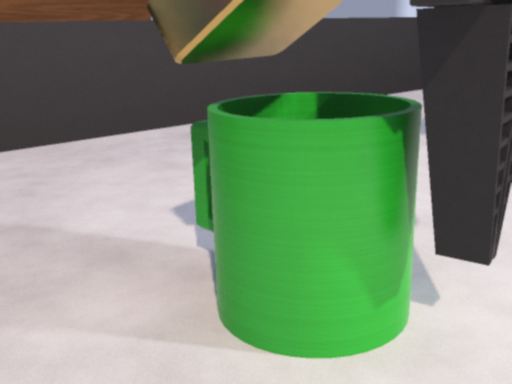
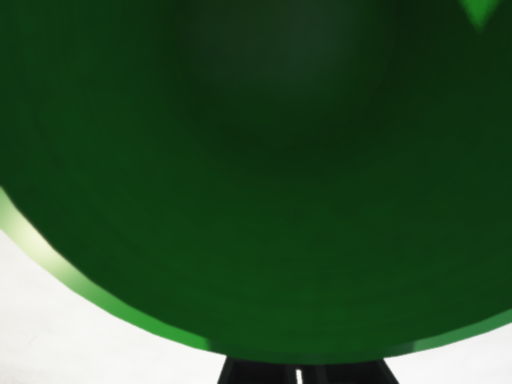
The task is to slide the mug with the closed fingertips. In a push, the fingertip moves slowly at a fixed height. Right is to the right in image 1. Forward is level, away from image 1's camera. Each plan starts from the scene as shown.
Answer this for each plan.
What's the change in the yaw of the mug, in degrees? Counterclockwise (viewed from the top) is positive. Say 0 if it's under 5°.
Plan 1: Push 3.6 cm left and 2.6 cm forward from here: 0
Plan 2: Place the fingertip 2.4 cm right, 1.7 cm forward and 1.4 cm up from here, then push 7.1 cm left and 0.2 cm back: -33
